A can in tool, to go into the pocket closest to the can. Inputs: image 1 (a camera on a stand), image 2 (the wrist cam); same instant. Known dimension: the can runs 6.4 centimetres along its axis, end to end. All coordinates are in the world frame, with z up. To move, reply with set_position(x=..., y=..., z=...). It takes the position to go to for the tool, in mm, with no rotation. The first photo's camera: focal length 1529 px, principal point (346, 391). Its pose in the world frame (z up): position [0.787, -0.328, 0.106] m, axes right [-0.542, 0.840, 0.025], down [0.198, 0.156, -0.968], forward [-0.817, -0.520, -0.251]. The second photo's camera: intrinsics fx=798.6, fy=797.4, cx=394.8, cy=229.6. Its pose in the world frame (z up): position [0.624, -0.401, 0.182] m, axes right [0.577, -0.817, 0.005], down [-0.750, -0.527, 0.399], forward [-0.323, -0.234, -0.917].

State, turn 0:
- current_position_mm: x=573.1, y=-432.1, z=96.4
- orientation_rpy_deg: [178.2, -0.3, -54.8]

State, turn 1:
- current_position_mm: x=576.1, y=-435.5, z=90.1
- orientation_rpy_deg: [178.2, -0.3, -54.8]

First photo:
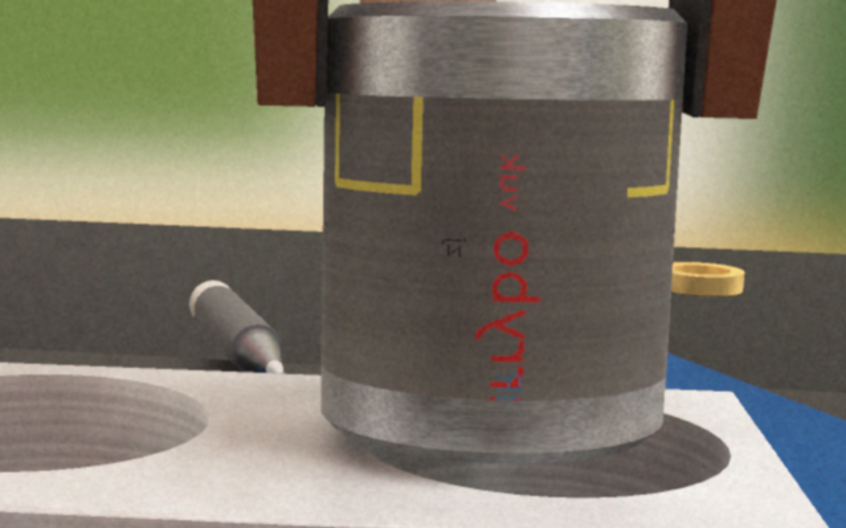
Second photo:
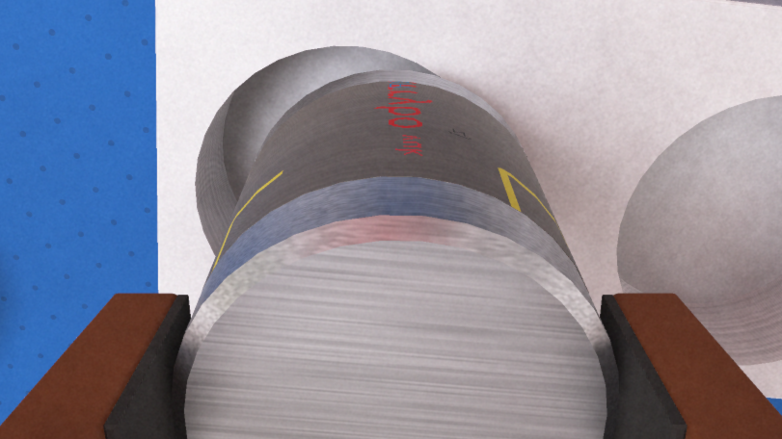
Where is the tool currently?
x=576.1, y=-435.5, z=90.1
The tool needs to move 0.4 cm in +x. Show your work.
Now at x=576.1, y=-435.5, z=90.1
Move by x=4.0, y=0.0, z=0.0
x: 576.1 + 4.0 = 580.1
y: -435.5 + 0.0 = -435.5
z: 90.1 + 0.0 = 90.1
Final answer: set_position(x=580.1, y=-435.5, z=90.1)
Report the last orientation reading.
[178.2, -0.3, -54.8]
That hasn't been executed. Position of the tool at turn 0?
x=573.1, y=-432.1, z=96.4
